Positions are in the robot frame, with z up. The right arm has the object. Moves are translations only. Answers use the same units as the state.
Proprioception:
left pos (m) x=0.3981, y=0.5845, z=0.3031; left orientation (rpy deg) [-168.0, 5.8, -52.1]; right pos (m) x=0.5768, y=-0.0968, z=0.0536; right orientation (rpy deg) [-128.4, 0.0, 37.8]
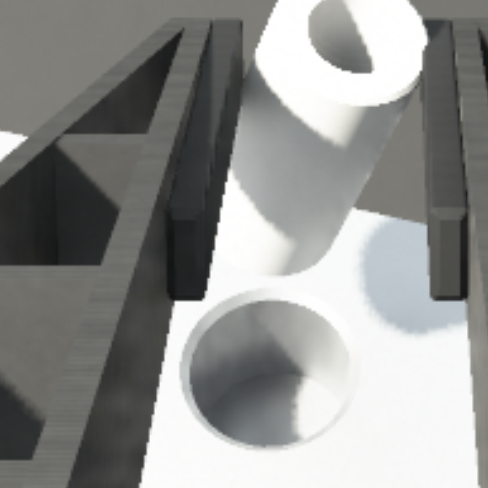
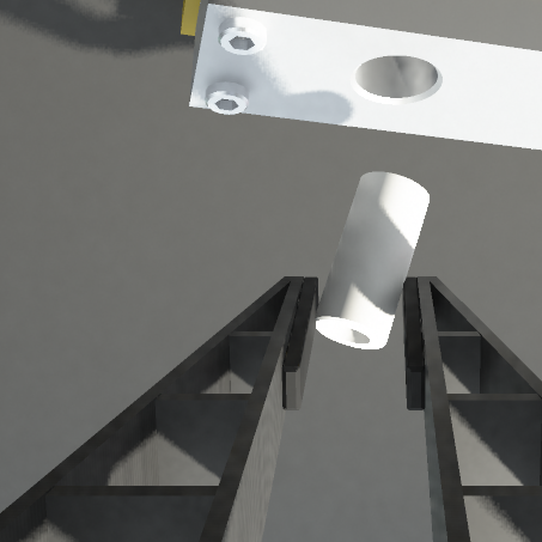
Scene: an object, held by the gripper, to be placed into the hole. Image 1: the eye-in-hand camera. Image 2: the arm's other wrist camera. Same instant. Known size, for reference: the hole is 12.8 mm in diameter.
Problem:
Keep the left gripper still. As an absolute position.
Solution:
x=0.3981, y=0.5845, z=0.3031
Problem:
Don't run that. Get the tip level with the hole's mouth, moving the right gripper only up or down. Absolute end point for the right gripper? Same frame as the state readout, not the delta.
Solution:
x=0.5768, y=-0.0968, z=0.0370
